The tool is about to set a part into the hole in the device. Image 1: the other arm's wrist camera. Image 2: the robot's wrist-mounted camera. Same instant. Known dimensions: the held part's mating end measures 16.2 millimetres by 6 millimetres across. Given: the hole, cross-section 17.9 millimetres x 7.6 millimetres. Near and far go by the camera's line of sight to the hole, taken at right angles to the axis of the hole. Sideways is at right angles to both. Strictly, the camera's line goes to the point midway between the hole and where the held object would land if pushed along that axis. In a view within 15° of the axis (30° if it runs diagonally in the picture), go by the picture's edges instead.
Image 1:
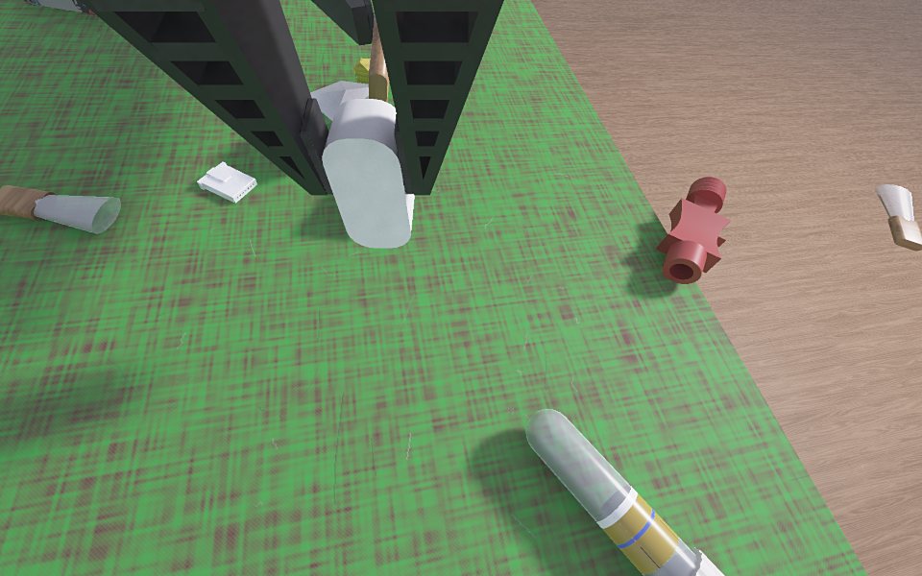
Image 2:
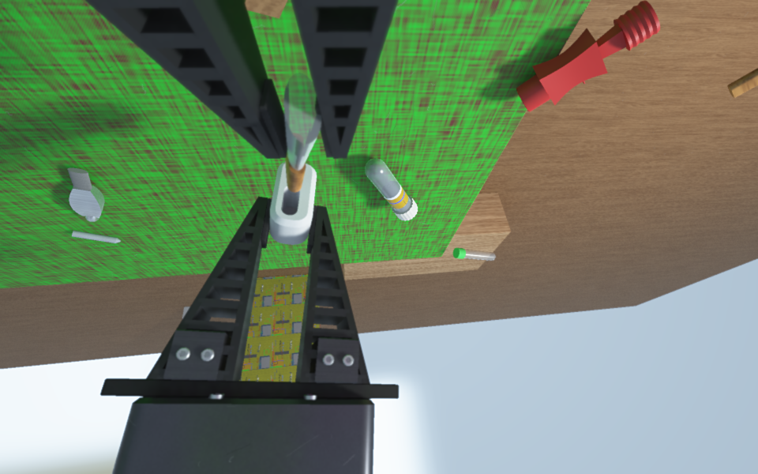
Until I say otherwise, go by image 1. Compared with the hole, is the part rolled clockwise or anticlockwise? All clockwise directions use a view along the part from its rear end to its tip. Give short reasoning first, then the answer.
Across its tip, its midline runs from [368, 90] to [386, 93]
Matched to the hole, that would run from [369, 92] to [386, 92]
So it's rolled about 12° anticlockwise
Final answer: Anticlockwise

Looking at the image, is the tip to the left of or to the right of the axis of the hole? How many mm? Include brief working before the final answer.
Tip at [377, 92], hole at [371, 138]
Gap along the axis ≈ 20.7 mm
Pushed straight in, it lands at [369, 132]
Its miss has a component of 2.6 px to the left
Scale that way ≈ 3.6 px/mm
Offset = 2.6 / 3.6 = 0.7 mm
Final answer: Left, 0.7 mm

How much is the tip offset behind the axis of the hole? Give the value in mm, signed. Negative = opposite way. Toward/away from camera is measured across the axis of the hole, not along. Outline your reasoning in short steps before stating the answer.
Image 1: tip at [377, 92], hole at [371, 138]
Image 2: tip at [293, 174], hole at [290, 199]
Let g be the gap along the axis, d the offset away from image 1's camera, and s the offset to the right in image 1
s ≈ -0.7 mm
In image 1 it looks 14.0 mm out along the axis: 0.61 g - 0.79 d = 14.0
In image 2 it looks 10.7 mm out along the axis: 0.59 g + 0.76 d + 0.25 s = 10.7
Solving: g = 20.7 mm, d = -1.7 mm
Final answer: -1.7

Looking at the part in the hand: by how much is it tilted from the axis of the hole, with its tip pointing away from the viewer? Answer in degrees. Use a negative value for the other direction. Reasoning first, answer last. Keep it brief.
Tip at [377, 92]
10 mm back along its center line: [380, 66]
If it were straight, that would be at [381, 75]
The difference has a component of 9.0 px toward the viewer
At about 2.93 px/mm, that's 9.0 / 2.93 = 3.1 mm
Its rear end leans asin(3.1 / 10) = 18° that way, so its tip points away from the viewer
Final answer: 18

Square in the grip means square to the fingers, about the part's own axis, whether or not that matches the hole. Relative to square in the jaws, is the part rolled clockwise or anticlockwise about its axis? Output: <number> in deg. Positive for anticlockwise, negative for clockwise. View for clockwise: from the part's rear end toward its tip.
7
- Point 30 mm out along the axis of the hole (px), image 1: [382, 82]
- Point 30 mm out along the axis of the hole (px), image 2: [295, 156]
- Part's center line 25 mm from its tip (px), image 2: [297, 148]
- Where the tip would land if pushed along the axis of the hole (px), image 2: [290, 203]

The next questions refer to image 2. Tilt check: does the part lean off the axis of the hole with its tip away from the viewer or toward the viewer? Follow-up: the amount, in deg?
Away, 19°

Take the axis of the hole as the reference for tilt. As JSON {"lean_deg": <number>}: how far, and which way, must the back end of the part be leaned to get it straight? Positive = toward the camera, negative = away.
{"lean_deg": -19}
